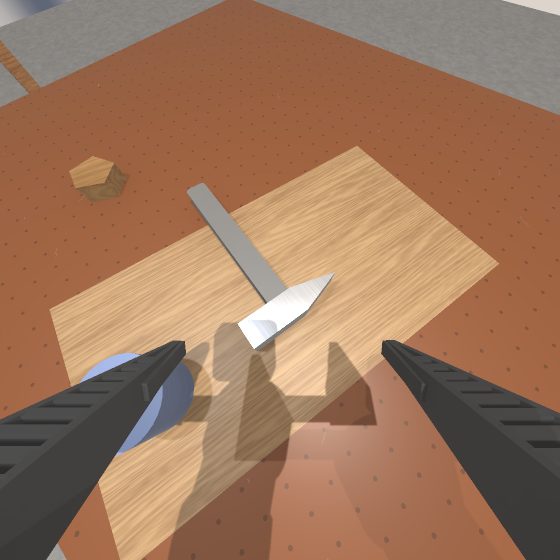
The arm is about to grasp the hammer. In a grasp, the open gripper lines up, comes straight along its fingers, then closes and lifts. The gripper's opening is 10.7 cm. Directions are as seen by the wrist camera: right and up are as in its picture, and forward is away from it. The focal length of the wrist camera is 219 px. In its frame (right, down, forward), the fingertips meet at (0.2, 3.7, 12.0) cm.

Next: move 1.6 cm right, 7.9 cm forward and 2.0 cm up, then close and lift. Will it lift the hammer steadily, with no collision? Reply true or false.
false

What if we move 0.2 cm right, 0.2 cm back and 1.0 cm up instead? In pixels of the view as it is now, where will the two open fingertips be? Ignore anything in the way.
(188, 329) and (386, 329)

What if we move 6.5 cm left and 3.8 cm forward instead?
(118, 331) and (266, 330)

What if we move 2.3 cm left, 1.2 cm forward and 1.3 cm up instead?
(155, 319) and (333, 318)
